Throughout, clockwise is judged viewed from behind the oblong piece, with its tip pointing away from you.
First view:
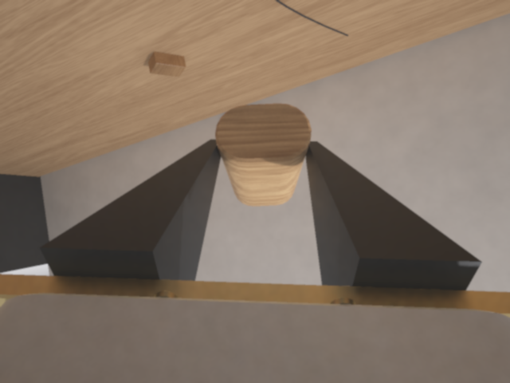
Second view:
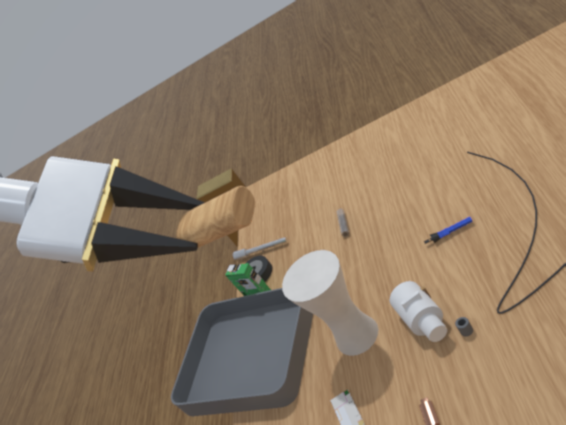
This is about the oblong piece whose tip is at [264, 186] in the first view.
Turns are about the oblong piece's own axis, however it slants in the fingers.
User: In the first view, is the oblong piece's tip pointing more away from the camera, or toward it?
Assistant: Away
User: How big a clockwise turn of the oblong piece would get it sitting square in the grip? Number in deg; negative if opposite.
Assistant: 4.1
